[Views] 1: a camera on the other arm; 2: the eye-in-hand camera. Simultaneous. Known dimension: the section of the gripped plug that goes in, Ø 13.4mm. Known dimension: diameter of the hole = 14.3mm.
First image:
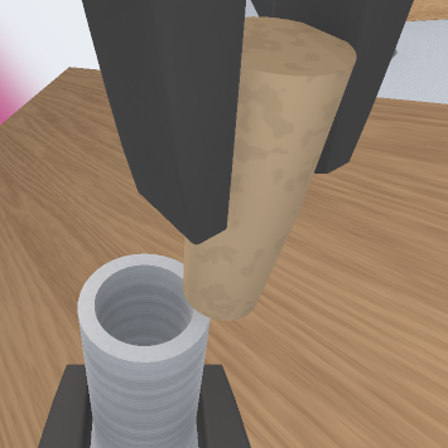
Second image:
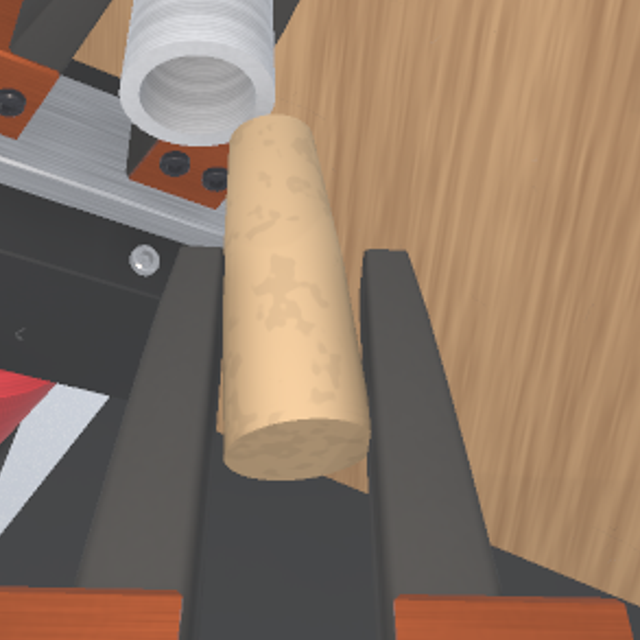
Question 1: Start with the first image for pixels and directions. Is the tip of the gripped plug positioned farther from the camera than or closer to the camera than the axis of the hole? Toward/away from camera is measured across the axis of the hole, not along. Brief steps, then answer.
The first image: leading end at (220, 289), hole at (144, 302)
The second image: leading end at (271, 141), hole at (198, 96)
Let g be the gap along the axis, d the offset away from the first image's camera, and s the offset to the right in the first image
s ≈ 10.5 mm
In the first image it looks 1.7 mm out along the axis: 0.61 g + 0.79 d - 0.09 s = 1.7
In the second image it looks 5.1 mm out along the axis: 0.74 g - 0.55 d + 0.38 s = 5.1
Solving: g = 2.5 mm, d = 1.4 mm
=> farther
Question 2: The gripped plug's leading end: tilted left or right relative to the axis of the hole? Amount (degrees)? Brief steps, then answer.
Leading end at (220, 289)
30 mm back along its center line: (265, 97)
If it were straight, that would be at (249, 99)
The difference has a component of 16.7 px right
At about 10.02 px/mm, that's 16.7 / 10.02 = 1.7 mm
Its tail end leans asin(1.7 / 30) = 3° that way, so its leading end points left
=> left, 3°
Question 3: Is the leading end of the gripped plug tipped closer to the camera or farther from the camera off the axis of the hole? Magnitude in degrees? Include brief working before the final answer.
If it were straight, the gripped plug would be seen about 40° from end-on
It's seen about 42° from end-on
Its tail end leans 42 - 40 = 2° farther from the camera, so its leading end points closer to the camera
=> closer, 2°
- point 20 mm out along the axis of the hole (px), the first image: (144, 195)
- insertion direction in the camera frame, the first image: [0.00, 0.77, 0.64]
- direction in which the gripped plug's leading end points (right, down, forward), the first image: [-0.06, 0.78, 0.63]
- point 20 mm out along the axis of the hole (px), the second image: (188, 240)
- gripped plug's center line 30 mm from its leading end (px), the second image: (294, 387)
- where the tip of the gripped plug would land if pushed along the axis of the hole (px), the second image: (271, 125)
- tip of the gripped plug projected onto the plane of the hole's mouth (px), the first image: (218, 301)
